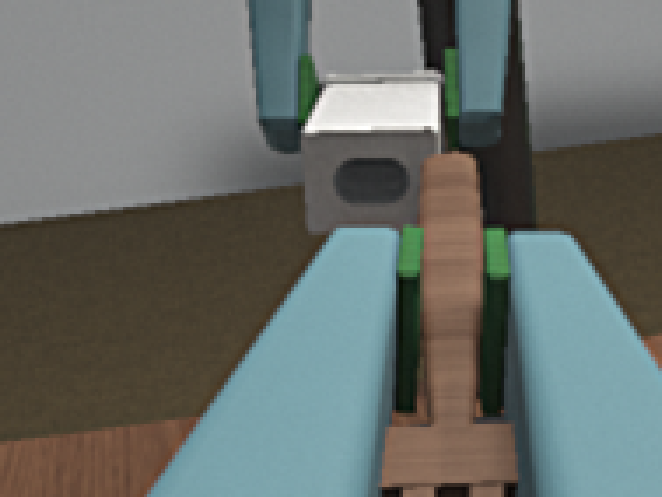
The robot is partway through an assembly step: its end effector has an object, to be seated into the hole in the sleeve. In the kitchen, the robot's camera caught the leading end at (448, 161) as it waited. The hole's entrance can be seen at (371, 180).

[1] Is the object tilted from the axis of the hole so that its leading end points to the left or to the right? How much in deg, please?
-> 0°
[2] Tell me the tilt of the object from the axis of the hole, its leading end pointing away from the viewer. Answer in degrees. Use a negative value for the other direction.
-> 0
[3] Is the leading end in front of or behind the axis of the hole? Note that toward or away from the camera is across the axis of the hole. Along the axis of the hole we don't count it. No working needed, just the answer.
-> In front
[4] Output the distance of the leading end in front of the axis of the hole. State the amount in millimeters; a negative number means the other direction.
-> +5
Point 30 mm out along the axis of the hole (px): (357, 242)
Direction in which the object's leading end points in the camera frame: [0.01, -0.23, 0.97]
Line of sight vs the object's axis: 15°
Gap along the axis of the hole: 1 mm
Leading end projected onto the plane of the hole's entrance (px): (448, 160)
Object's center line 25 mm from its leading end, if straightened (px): (448, 208)
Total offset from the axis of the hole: 13 mm
